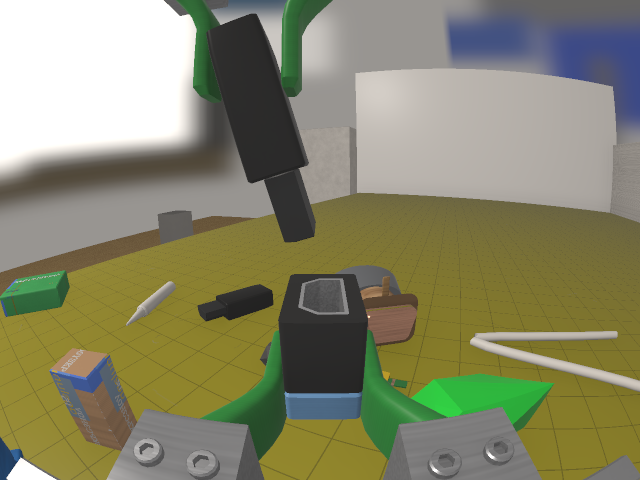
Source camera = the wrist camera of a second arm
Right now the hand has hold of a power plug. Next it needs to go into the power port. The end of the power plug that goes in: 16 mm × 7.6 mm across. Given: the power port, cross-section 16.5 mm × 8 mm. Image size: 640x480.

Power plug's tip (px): [301, 233]

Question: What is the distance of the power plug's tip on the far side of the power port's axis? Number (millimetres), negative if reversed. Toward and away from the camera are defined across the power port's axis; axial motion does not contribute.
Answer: 16.9
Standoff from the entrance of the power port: 9.5 mm
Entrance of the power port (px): [323, 294]
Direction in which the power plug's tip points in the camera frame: [0.29, 0.93, 0.24]
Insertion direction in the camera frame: [0.01, 0.97, 0.25]
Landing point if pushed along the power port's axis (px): [302, 268]

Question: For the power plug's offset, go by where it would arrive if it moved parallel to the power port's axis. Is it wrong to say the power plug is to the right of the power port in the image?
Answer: Yes

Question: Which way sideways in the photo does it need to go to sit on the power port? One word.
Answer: right

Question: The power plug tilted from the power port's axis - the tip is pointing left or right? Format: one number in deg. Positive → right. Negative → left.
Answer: 16

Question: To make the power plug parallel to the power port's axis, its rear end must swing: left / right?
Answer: Right
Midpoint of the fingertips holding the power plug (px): [249, 94]
